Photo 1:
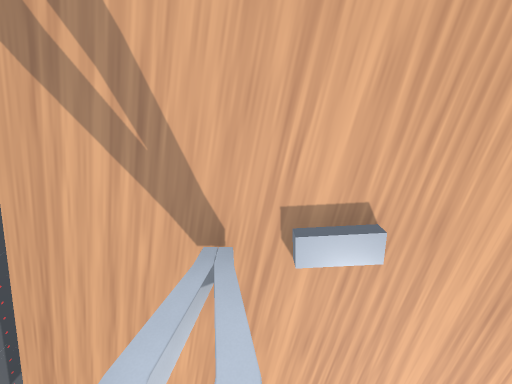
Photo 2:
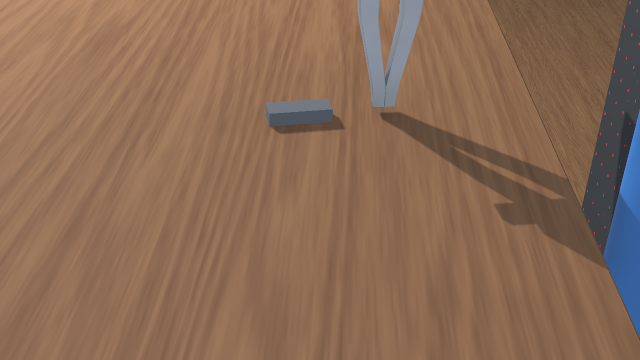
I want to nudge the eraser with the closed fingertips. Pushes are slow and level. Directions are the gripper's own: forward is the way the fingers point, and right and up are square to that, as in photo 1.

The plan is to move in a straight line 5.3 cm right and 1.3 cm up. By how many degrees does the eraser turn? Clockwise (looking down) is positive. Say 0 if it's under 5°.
8

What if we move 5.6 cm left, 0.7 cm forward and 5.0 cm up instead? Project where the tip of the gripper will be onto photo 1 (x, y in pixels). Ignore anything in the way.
(116, 169)

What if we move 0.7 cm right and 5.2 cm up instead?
(228, 171)
